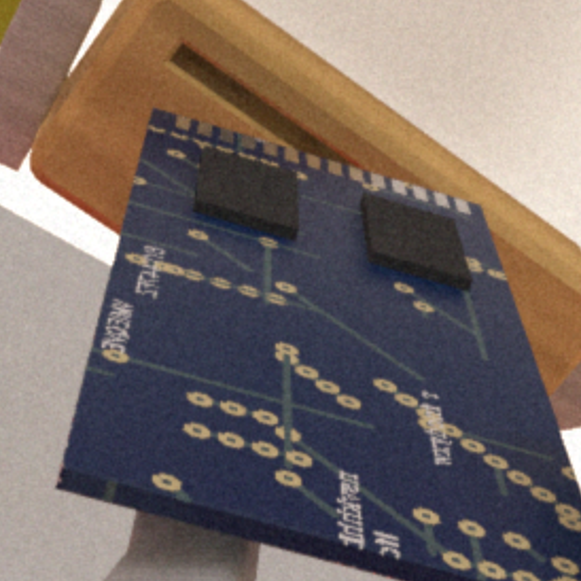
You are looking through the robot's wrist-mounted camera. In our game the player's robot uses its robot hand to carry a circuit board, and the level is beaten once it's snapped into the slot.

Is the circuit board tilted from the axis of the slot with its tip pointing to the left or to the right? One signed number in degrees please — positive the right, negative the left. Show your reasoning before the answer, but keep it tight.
Tip at (315, 164)
50 mm back along its center line: (334, 410)
If it were straight, that would be at (370, 403)
The difference has a component of 37.0 px to the left
At about 16.22 px/mm, that's 37.0 / 16.22 = 2.3 mm
Its rear end leans asin(2.3 / 50) = 3° that way, so its tip points to the right
Final answer: 3

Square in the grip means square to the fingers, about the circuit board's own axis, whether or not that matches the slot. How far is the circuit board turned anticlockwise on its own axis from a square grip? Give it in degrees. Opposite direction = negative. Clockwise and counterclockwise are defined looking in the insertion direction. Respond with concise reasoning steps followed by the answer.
Across its tip, its midline runs from (150, 114) to (477, 212)
Square in the fingers, that would run from (144, 171) to (487, 156)
So it's rolled about 20° clockwise
Final answer: -20

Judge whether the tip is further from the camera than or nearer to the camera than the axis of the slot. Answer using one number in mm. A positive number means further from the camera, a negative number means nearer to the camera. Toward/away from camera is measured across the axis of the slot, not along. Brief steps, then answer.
Tip at (315, 164), slot at (314, 151)
Gap along the axis ≈ 3.9 mm
Pushed straight in, it lands at (313, 151)
Its miss has a component of 0.0 px further from the camera
Scale that way ≈ 10.41 px/mm
Offset = 0.0 / 10.41 = 0.0 mm
Final answer: 0.0

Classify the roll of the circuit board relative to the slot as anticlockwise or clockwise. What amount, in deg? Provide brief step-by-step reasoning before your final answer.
Across its tip, its midline runs from (150, 114) to (477, 212)
Matched to the slot, that would run from (175, 63) to (449, 259)
So it's rolled about 19° anticlockwise
Final answer: 19 degrees anticlockwise

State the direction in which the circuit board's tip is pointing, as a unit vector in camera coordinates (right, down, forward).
[0.00, -0.40, 0.92]
